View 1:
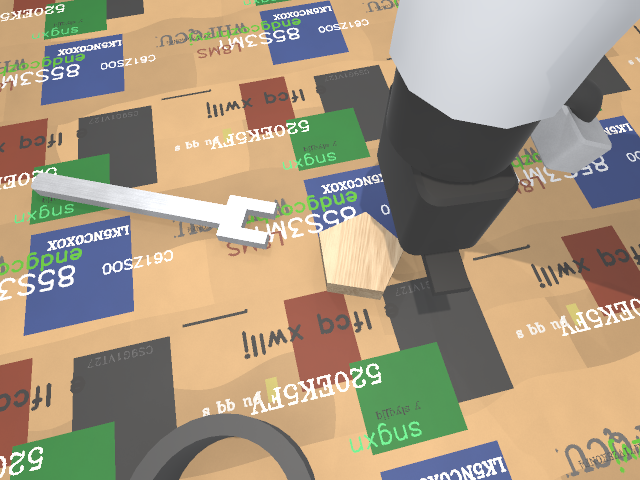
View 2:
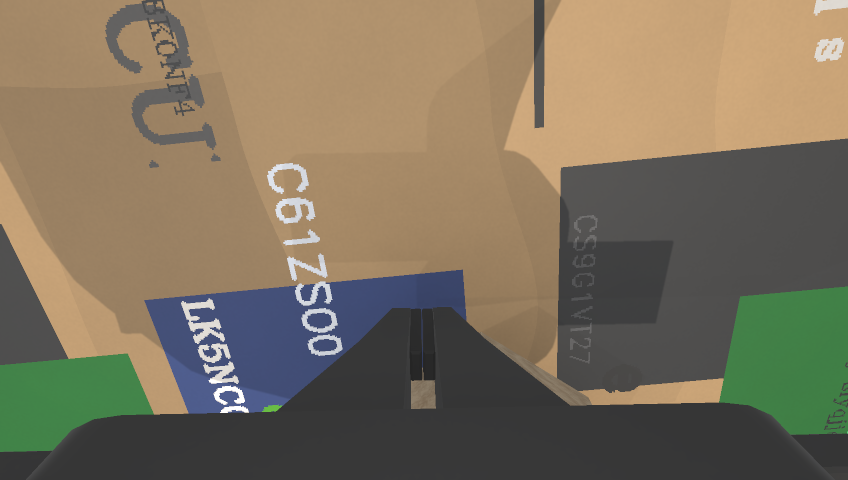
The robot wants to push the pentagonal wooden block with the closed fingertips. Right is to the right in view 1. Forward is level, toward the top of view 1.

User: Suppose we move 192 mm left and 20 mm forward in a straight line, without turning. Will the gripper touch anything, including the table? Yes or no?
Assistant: Yes
